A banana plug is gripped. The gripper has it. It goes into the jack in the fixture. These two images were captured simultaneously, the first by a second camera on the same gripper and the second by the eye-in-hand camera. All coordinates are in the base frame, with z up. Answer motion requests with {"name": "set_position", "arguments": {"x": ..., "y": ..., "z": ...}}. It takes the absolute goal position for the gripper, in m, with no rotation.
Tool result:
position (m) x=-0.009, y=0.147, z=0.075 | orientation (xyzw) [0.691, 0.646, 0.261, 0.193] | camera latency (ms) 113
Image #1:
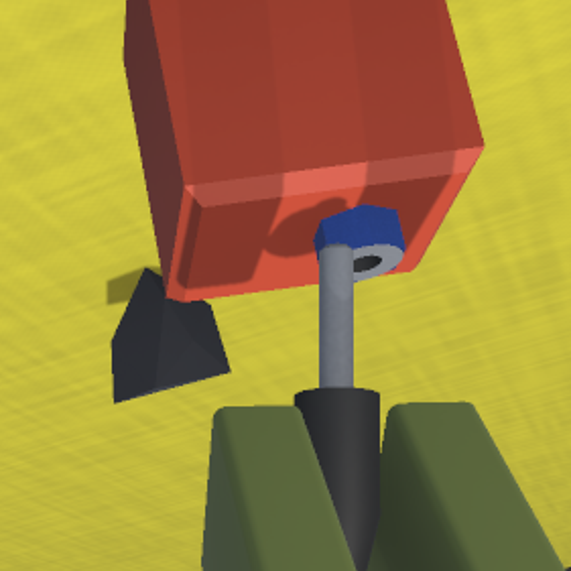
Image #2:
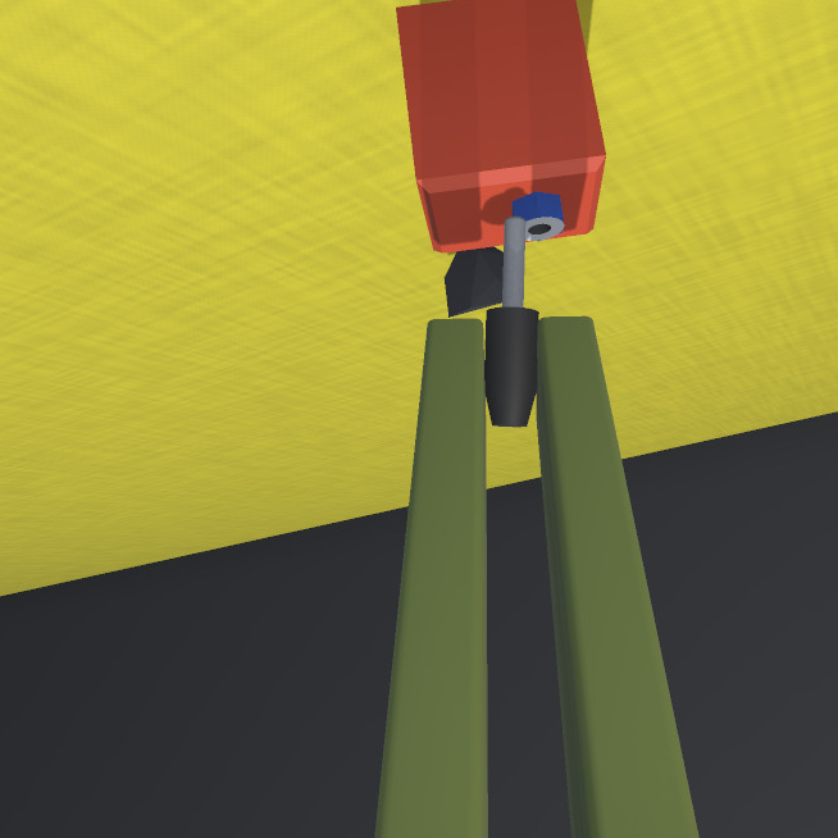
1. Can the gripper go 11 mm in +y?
{"name": "set_position", "arguments": {"x": -0.009, "y": 0.158, "z": 0.075}}
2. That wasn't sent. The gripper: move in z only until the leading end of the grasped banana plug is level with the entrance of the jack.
{"name": "set_position", "arguments": {"x": -0.009, "y": 0.147, "z": 0.075}}
